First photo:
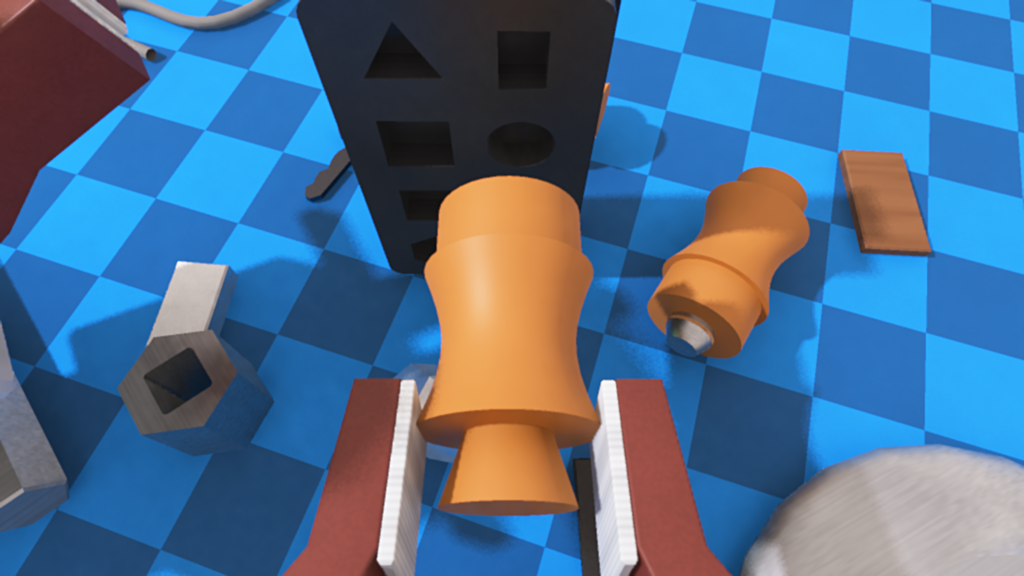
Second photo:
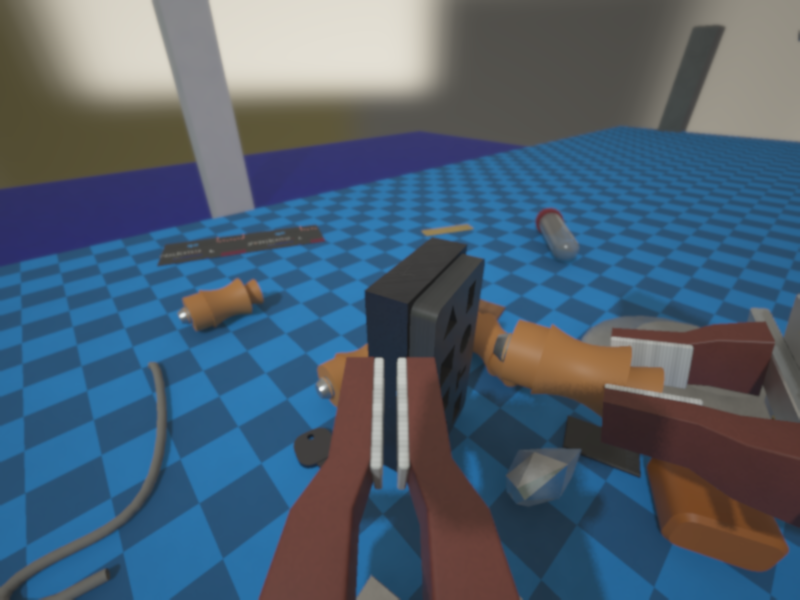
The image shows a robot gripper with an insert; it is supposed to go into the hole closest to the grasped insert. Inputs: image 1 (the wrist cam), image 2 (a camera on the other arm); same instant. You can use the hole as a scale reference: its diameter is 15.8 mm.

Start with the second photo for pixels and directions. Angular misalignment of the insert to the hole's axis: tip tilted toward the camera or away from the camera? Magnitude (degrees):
0 degrees

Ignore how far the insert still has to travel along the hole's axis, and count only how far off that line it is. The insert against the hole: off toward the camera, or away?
toward the camera

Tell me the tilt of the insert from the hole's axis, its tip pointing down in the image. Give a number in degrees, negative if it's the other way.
0
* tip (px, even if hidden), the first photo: (509, 189)
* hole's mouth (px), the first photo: (520, 145)
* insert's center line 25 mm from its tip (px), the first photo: (508, 298)
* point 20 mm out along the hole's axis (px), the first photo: (521, 220)
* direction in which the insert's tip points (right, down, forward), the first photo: [0.00, -0.89, 0.45]
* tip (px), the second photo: (496, 344)
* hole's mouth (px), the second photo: (465, 338)
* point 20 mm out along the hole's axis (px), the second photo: (505, 352)
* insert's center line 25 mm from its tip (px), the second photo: (552, 362)
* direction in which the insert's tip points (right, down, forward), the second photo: [-0.86, -0.26, 0.43]
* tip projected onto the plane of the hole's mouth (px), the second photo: (464, 334)
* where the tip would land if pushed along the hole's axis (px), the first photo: (509, 131)

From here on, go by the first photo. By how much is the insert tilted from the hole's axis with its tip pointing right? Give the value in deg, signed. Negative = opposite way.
0
